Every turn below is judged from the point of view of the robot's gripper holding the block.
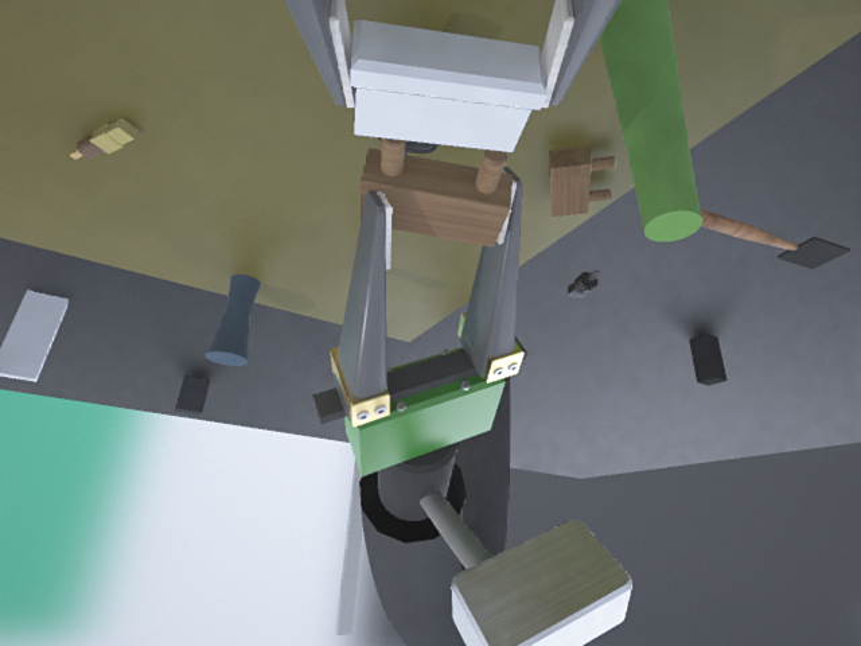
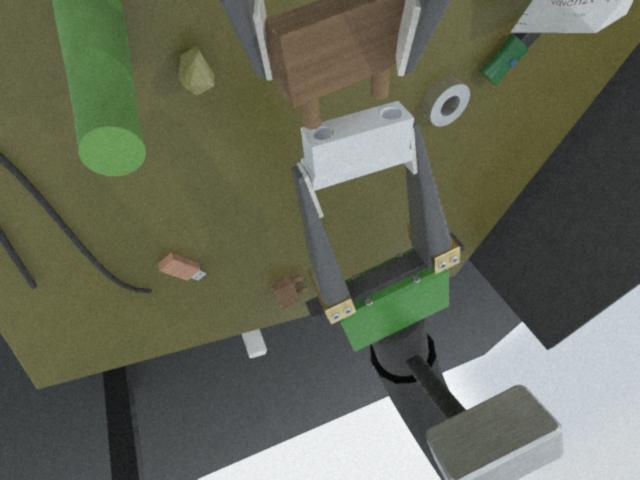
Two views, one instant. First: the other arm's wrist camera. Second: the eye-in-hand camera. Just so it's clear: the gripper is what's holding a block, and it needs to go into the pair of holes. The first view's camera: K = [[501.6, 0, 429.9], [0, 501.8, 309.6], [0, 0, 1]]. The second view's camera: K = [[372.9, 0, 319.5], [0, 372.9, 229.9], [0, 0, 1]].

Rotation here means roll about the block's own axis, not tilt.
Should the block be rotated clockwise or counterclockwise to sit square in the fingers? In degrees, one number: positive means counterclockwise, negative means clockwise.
-28
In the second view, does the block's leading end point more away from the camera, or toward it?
Away
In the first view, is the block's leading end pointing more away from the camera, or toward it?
Toward
